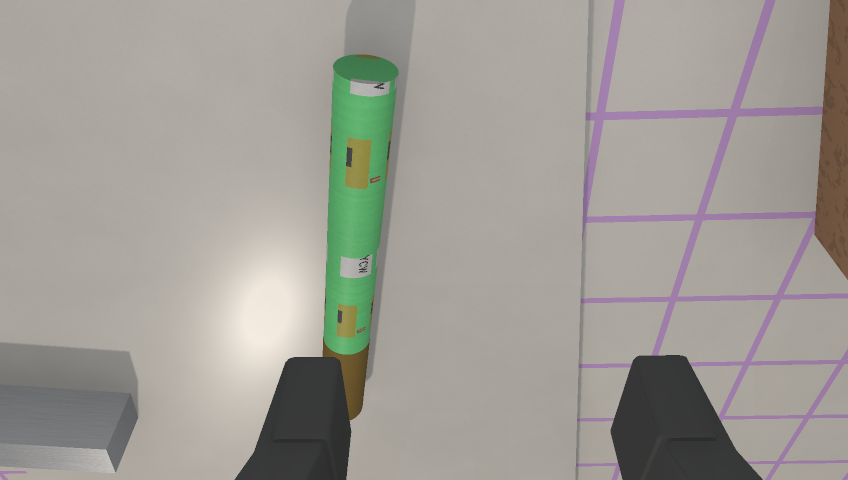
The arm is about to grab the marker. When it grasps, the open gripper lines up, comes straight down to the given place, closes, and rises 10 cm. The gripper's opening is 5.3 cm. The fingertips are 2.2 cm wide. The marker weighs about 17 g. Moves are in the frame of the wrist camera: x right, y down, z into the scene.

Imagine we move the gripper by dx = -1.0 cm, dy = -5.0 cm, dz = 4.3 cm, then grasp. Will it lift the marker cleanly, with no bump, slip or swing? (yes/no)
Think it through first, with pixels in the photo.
Open fingertips: [327, 166] and [529, 164]
Their height above the table: 1.4 cm
Way in: clear.
The fingers overlap it by 0.2 cm from their tips.
They only catch its edge, so the first finger pushes it aside.
Answer: no

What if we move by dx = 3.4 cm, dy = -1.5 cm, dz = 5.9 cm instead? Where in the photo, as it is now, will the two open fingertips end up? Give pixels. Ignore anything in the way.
[489, 294] and [673, 293]

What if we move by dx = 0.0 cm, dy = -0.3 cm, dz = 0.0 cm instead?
[346, 382] and [620, 381]

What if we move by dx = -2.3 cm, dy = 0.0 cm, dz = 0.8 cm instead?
[238, 387] and [494, 386]
